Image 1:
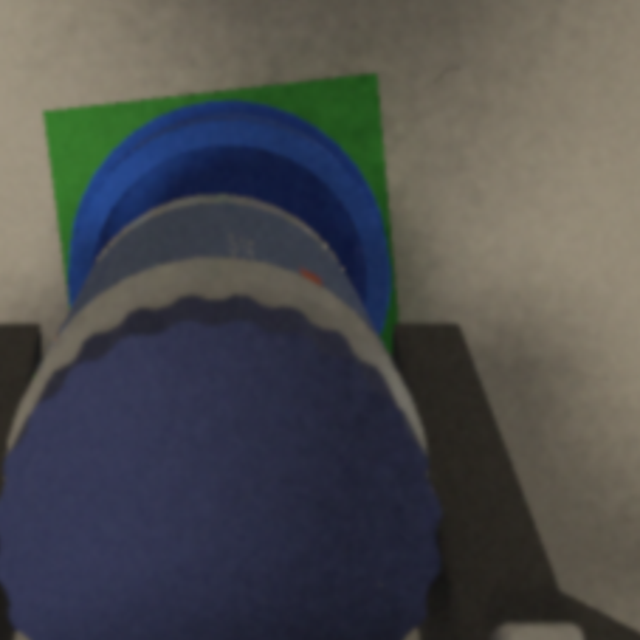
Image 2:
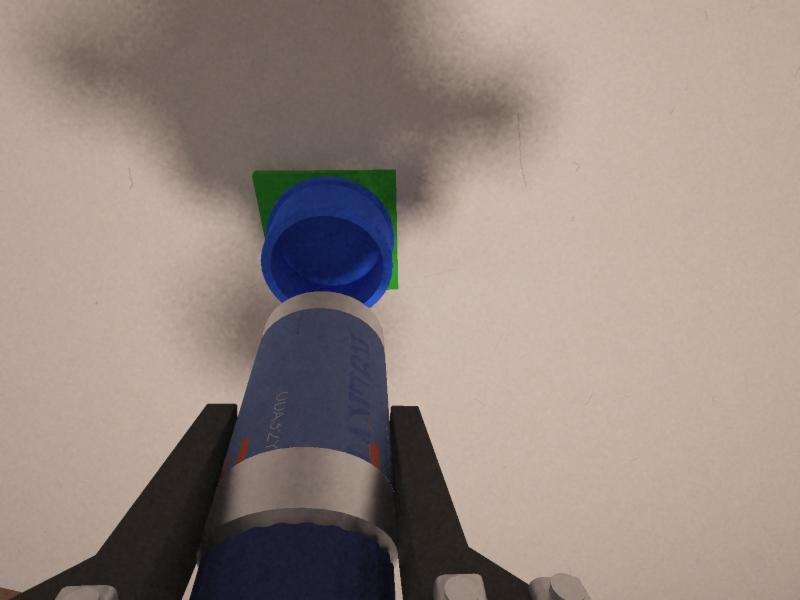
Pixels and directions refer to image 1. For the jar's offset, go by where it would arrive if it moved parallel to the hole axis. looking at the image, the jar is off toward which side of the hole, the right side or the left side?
the left side
